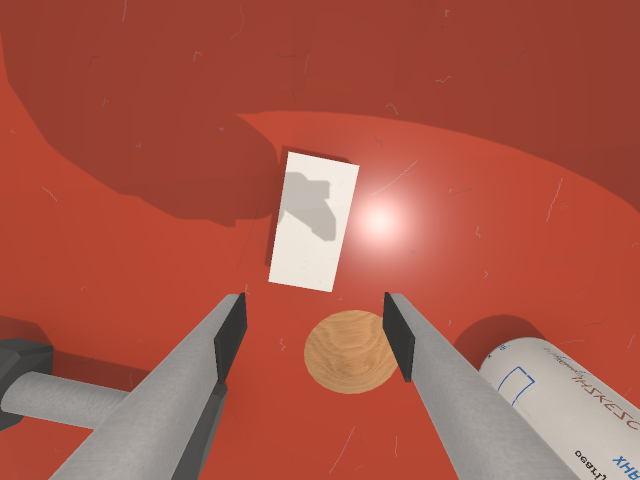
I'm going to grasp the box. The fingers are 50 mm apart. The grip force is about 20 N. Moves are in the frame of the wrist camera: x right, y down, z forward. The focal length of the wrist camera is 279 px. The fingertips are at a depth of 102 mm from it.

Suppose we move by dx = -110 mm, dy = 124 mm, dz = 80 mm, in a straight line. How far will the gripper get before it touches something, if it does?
About 160 mm
